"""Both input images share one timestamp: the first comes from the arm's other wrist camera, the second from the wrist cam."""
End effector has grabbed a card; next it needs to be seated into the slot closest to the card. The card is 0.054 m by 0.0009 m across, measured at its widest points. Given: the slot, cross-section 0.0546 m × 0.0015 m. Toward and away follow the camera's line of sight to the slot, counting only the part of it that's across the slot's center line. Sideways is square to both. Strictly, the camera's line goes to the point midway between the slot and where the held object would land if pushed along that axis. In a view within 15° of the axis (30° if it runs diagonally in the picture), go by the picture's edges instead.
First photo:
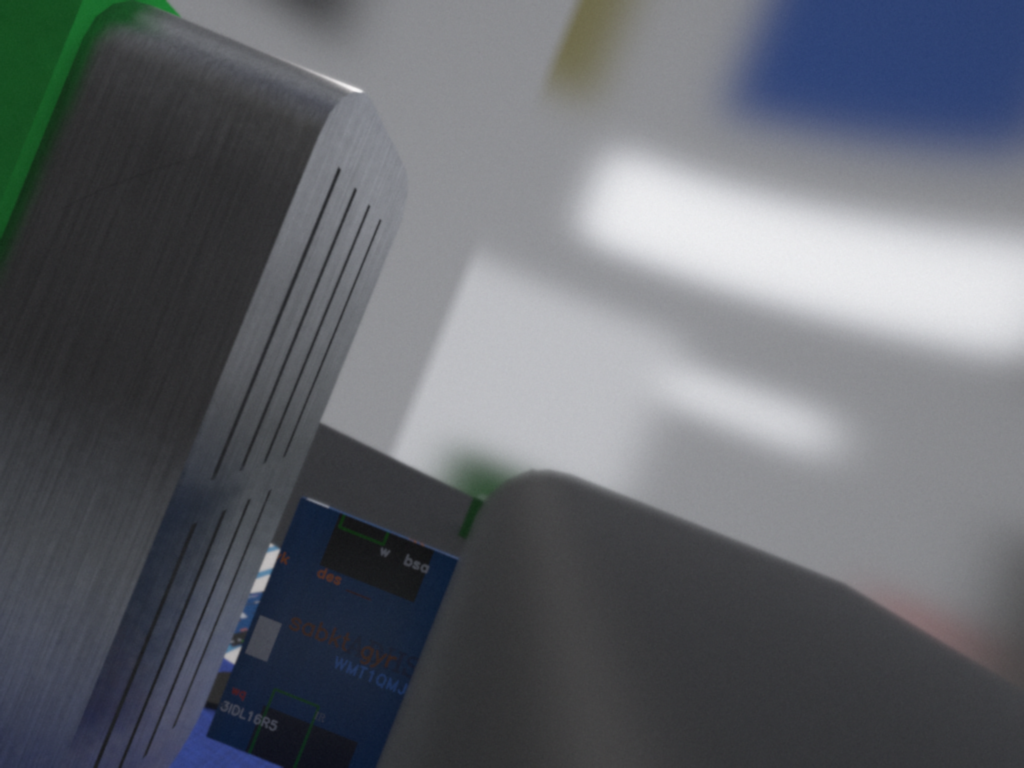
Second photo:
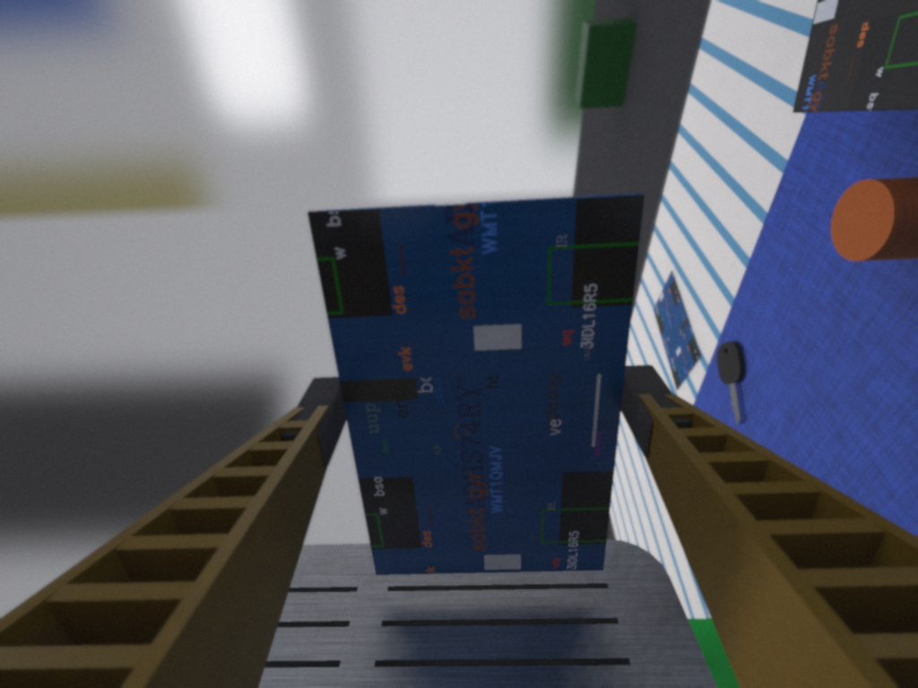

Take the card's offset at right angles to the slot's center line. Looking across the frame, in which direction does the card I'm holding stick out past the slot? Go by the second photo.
To the left.

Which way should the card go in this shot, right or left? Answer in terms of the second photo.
It should go right.

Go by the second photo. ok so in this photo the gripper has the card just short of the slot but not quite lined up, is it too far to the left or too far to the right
too far to the left

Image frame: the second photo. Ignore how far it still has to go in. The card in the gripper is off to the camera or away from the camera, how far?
To the camera, 1.4 mm.
